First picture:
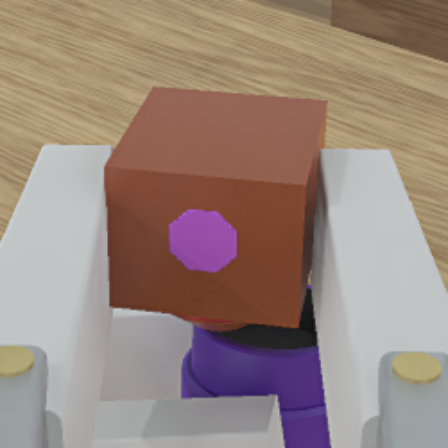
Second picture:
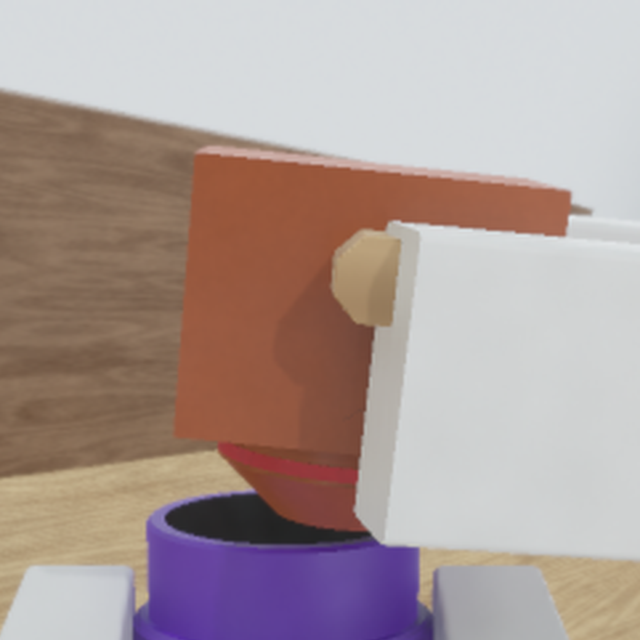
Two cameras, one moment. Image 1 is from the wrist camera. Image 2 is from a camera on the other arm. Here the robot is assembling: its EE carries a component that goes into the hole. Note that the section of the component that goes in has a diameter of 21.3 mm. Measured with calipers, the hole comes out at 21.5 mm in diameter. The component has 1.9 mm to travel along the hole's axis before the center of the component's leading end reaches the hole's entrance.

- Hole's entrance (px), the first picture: (276, 314)
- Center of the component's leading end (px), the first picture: (219, 311)
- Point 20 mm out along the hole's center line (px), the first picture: (283, 188)
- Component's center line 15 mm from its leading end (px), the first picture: (221, 220)
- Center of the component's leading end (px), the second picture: (337, 515)
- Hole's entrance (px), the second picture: (283, 516)
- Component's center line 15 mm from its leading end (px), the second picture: (356, 337)
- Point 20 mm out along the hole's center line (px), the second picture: (283, 288)
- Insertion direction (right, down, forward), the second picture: [0.00, 0.94, 0.33]
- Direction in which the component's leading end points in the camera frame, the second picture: [-0.10, 0.94, 0.33]
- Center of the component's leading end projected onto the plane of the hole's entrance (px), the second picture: (336, 536)
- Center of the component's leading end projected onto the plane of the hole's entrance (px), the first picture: (219, 322)
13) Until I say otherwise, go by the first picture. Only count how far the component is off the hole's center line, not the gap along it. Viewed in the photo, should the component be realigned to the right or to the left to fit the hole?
Right
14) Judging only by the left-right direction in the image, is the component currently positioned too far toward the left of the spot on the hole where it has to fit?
Yes
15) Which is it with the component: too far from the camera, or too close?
Too close to the camera, 4 mm.
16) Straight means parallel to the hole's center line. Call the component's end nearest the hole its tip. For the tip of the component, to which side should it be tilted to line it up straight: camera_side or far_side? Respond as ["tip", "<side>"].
["tip", "camera_side"]
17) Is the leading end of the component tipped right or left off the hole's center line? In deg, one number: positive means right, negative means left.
0.9
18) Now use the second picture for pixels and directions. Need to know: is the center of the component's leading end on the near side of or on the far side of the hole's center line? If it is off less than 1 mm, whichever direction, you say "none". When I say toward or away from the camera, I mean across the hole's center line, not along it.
Near side
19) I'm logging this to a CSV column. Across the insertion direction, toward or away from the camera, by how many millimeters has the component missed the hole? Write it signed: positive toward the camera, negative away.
8
